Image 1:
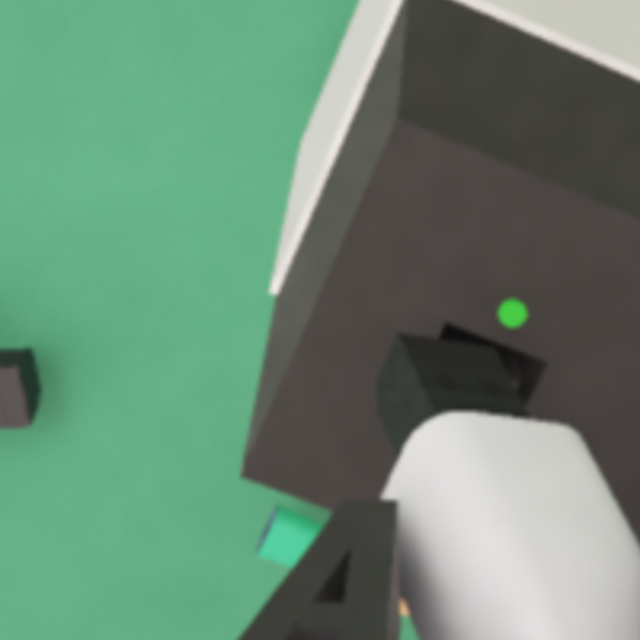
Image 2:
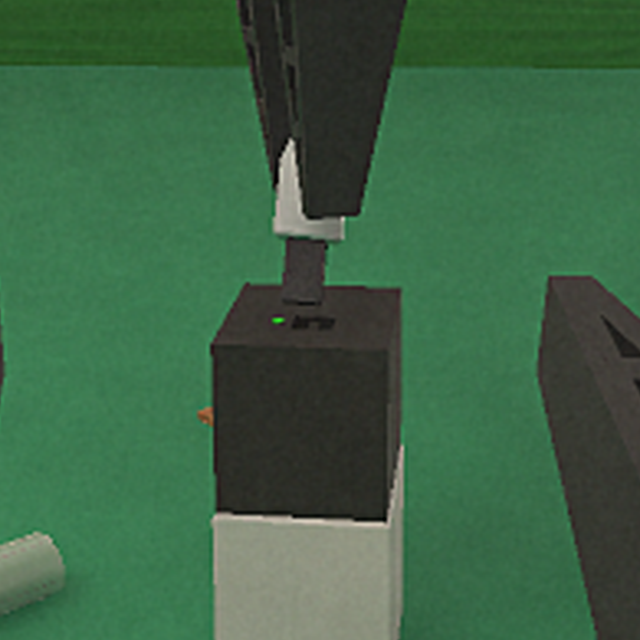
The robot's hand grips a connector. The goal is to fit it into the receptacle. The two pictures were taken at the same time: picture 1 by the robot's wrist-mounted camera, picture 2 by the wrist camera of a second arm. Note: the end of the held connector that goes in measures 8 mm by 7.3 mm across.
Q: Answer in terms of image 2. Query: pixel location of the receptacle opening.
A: [313, 323]
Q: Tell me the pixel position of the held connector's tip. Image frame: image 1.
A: [427, 377]
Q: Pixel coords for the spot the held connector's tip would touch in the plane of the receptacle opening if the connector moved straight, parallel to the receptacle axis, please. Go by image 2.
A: [301, 331]
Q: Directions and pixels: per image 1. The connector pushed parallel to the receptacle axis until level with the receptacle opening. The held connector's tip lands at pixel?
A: [428, 344]
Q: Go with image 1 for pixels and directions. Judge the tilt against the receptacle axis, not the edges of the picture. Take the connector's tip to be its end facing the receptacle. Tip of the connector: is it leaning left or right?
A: Left.
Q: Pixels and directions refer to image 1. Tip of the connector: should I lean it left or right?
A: Right.
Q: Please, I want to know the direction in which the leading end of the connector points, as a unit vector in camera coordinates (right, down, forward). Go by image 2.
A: [-0.10, 0.99, -0.06]
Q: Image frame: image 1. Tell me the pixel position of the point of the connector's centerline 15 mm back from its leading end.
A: [490, 510]
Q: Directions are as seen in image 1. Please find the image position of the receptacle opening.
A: [476, 384]
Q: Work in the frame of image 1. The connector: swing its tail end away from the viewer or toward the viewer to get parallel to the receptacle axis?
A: Toward
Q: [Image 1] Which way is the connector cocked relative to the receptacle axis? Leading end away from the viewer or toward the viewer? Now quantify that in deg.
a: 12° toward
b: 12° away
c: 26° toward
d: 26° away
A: a
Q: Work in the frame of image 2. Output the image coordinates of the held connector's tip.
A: [301, 303]
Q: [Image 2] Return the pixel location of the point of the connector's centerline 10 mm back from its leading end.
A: [306, 250]
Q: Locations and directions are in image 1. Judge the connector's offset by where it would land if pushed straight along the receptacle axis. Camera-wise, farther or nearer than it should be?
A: Nearer
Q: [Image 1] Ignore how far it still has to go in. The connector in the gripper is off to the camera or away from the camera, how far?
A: To the camera, 3.3 mm.
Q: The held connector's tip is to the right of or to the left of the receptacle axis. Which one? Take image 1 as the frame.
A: Left
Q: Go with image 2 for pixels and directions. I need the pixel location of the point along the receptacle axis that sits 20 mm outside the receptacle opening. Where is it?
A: [312, 221]
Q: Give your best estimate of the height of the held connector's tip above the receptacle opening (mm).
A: 5.4
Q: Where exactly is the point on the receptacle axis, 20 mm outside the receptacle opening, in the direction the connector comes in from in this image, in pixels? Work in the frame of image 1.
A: [476, 520]
